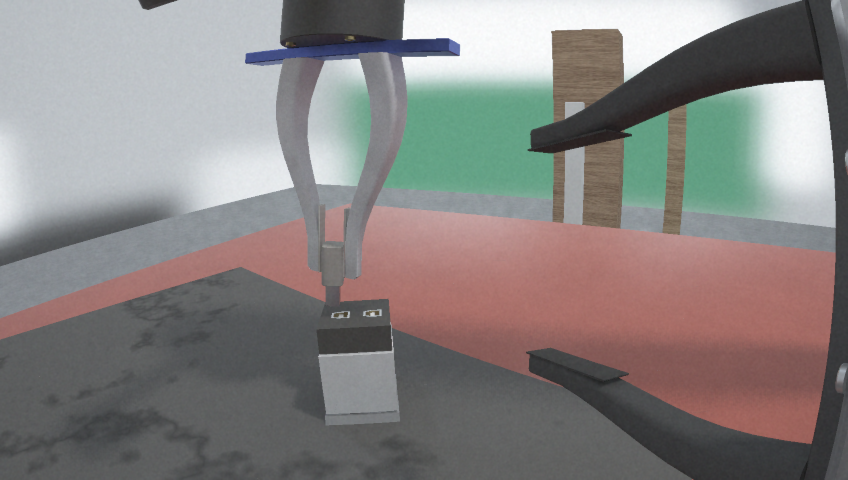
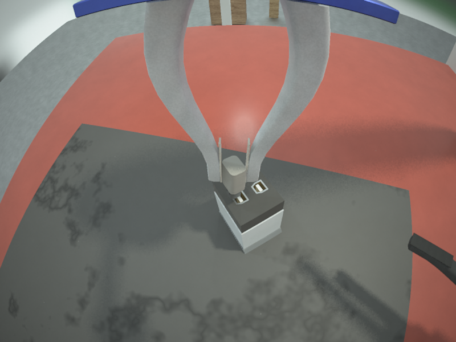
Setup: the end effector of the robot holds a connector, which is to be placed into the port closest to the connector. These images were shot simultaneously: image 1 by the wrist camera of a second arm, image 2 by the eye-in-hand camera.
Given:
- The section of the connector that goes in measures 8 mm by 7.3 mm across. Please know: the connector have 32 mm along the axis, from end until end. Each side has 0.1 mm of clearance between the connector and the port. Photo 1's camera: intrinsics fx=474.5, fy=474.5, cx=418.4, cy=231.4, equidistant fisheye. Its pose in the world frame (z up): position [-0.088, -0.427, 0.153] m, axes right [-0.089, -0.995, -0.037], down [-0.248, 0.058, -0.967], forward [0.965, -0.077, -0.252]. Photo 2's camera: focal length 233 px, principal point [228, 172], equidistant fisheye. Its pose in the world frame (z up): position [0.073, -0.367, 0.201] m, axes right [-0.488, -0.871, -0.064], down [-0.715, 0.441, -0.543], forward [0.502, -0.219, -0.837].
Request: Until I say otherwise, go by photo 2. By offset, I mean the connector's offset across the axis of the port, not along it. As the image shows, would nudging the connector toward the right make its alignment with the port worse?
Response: No
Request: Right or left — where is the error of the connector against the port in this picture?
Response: Left
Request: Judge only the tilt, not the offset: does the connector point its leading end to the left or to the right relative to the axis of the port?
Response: left
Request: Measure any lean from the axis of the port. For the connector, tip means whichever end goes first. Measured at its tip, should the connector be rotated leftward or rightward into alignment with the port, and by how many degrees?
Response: Rightward, 6°
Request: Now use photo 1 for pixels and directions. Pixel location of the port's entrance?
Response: [340, 315]
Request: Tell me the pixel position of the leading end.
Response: [332, 303]
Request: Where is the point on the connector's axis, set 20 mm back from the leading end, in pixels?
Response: [332, 267]
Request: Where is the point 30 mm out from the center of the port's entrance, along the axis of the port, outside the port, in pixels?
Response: [335, 259]
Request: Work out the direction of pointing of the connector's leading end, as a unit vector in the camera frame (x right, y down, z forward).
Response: [-0.05, 0.98, 0.22]
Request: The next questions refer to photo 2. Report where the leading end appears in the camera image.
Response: [233, 194]
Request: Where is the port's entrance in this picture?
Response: [239, 197]
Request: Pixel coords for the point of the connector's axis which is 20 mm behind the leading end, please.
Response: [233, 177]
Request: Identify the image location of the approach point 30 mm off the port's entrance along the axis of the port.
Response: [236, 172]
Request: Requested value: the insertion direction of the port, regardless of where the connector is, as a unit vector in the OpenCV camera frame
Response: [0.11, 0.60, 0.79]
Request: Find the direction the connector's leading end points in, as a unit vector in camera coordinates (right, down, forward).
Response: [0.00, 0.60, 0.80]
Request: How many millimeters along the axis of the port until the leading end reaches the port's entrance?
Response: 6 mm
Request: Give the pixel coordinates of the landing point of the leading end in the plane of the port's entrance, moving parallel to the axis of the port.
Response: [233, 198]
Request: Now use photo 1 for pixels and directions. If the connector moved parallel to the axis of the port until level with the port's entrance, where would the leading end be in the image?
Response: [333, 314]
